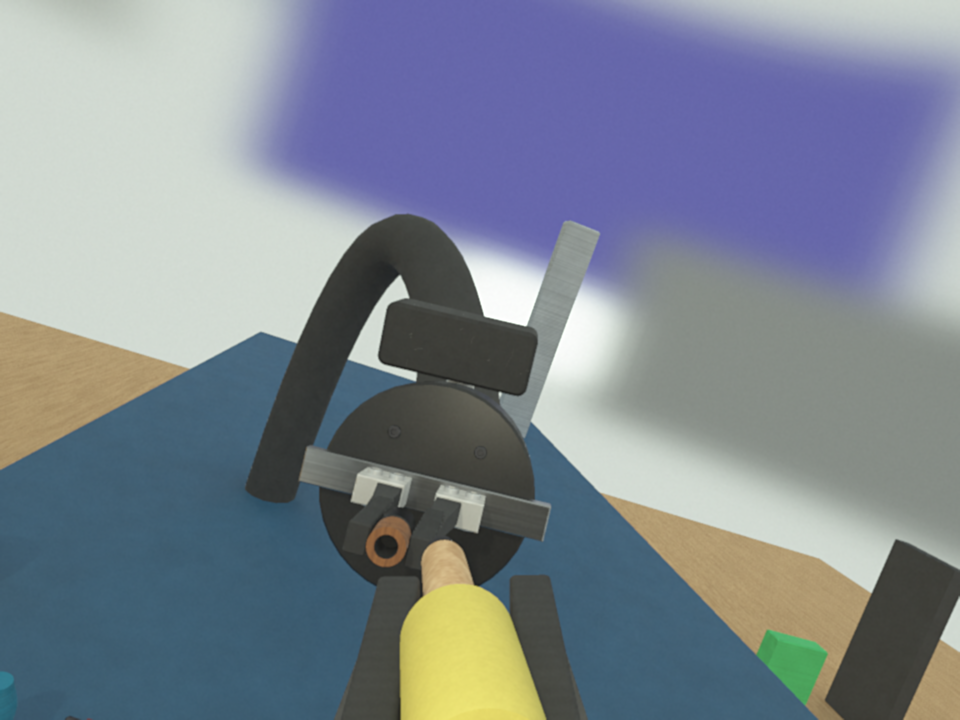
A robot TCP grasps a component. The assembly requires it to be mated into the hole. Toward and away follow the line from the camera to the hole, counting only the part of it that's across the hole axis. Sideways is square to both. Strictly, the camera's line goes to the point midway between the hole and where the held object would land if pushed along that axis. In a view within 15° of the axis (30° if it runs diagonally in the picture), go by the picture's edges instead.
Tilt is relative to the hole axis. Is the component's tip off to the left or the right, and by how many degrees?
The left, 6°
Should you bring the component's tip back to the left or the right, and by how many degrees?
The right, 6°
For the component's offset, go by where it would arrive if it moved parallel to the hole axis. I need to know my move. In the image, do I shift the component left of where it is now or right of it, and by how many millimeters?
Left of it, 11 mm
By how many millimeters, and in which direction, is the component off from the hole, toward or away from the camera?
13 mm toward the camera
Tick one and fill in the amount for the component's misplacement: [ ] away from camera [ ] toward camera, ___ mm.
Toward camera, 13 mm
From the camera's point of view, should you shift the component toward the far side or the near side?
The far side
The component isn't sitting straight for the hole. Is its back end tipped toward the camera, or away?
Toward
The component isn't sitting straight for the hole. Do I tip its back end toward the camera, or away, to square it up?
Away
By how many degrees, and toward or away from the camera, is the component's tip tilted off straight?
3 degrees, away from the camera.
